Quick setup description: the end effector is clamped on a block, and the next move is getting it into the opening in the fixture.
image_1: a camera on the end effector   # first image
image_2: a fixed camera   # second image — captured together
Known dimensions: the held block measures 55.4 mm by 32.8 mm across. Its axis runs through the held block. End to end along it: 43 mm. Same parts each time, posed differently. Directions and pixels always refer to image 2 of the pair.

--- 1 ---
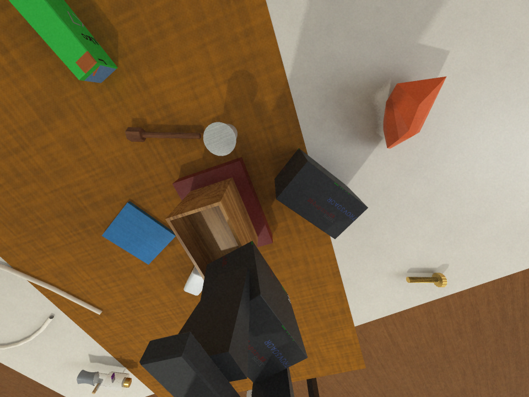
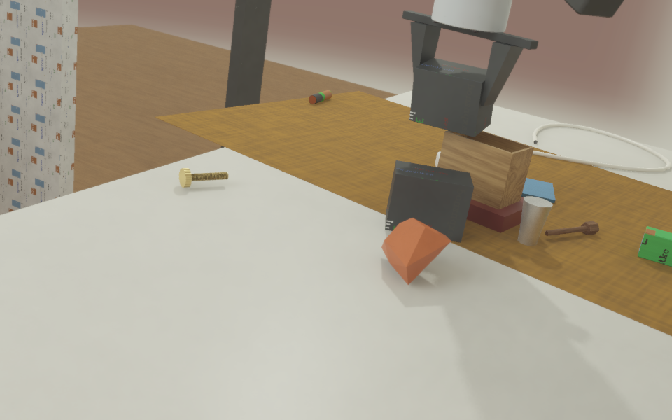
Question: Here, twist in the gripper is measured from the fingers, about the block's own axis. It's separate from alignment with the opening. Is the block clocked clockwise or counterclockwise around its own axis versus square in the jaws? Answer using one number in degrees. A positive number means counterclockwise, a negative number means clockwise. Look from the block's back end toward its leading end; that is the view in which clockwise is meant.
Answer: 8.1
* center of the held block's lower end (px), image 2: [449, 122]
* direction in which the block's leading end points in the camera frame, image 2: [-0.05, 0.88, 0.48]

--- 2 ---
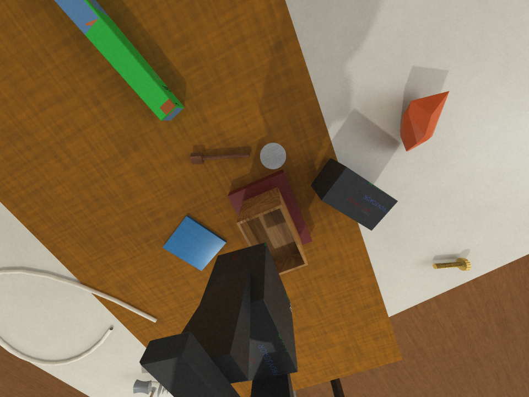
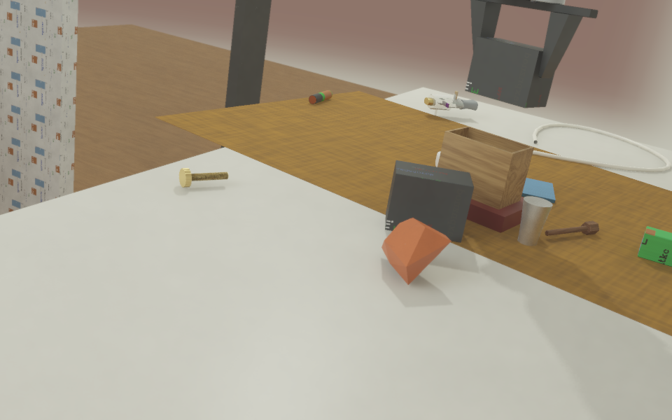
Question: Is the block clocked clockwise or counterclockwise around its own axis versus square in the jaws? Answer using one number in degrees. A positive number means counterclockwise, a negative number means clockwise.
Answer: 0.0
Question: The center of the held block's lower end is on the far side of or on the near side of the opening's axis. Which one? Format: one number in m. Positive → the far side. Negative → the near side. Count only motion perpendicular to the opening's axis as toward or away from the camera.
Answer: 0.0148
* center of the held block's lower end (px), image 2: [504, 98]
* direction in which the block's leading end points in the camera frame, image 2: [-0.16, 0.93, 0.32]
